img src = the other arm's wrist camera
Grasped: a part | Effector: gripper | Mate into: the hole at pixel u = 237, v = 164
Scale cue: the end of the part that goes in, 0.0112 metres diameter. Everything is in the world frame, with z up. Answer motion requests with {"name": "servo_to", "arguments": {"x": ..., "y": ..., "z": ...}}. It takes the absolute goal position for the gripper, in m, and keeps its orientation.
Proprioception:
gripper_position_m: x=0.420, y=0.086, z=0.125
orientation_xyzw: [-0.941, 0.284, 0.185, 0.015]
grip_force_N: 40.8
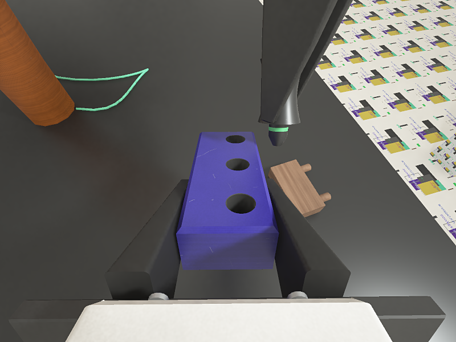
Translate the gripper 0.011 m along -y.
{"name": "servo_to", "arguments": {"x": 0.420, "y": 0.075, "z": 0.125}}
